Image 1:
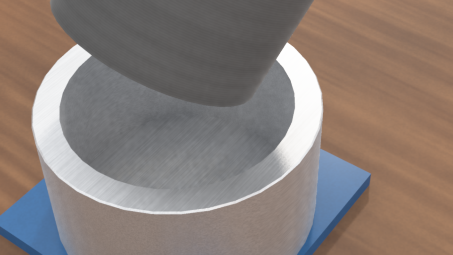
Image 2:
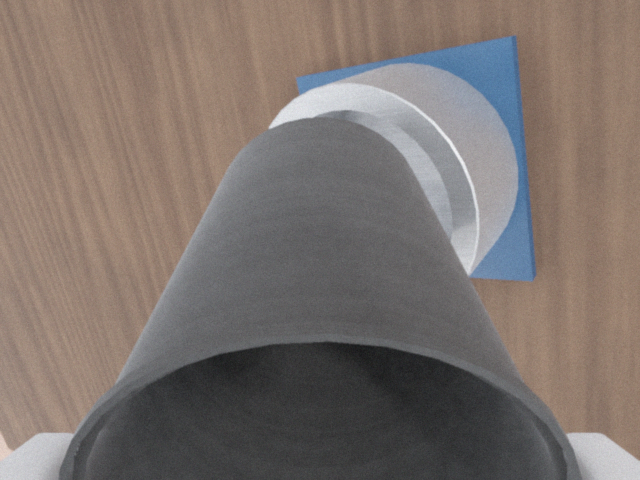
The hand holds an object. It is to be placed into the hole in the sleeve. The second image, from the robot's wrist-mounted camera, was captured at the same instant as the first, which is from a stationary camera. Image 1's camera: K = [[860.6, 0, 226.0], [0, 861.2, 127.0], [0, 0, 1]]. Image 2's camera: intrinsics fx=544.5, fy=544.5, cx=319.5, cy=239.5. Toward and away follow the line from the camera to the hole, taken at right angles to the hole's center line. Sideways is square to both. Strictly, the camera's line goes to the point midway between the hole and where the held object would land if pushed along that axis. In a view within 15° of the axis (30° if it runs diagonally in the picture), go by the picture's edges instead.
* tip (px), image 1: (156, 42)
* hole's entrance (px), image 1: (177, 100)
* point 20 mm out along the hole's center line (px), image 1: (172, 37)
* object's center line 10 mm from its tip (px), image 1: (173, 6)
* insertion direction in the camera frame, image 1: [0.02, 0.70, 0.71]
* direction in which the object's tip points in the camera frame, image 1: [-0.44, 0.80, 0.40]
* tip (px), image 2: (320, 215)
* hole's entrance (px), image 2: (354, 212)
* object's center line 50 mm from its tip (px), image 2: (320, 344)
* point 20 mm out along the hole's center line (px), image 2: (316, 239)
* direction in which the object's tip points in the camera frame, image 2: [0.00, -0.52, 0.86]
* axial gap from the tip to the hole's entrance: 16.2 mm
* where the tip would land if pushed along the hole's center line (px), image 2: (350, 195)
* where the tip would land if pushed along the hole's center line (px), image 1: (161, 91)
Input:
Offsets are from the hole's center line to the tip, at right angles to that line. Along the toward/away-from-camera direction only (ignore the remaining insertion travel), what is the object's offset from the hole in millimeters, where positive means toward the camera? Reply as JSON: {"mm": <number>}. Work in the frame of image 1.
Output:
{"mm": -3.5}
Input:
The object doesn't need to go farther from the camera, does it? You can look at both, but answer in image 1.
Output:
No, it doesn't.
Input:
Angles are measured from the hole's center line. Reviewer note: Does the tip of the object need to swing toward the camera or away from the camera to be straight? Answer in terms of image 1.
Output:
The tip needs to swing 16° away from the camera.
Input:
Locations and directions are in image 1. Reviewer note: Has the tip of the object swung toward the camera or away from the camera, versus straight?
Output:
The tip has swung 16° toward the camera.
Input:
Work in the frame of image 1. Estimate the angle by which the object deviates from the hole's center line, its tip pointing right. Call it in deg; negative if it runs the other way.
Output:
-29
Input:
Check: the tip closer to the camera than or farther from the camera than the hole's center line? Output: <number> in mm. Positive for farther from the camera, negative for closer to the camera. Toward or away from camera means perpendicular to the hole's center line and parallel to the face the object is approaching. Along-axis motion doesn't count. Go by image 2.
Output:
-2.4
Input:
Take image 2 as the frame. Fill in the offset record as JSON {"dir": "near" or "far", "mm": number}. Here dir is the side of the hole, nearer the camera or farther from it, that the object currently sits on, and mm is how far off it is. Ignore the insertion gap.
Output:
{"dir": "near", "mm": 2.4}
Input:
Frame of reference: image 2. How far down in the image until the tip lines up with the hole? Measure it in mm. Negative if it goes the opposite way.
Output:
4.6
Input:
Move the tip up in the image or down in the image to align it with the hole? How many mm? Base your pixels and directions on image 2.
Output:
down, 4.6 mm
